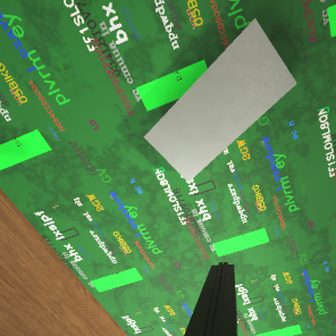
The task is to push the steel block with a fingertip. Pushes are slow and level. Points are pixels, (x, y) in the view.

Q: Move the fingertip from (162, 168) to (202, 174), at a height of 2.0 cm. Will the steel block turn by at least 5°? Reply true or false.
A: true
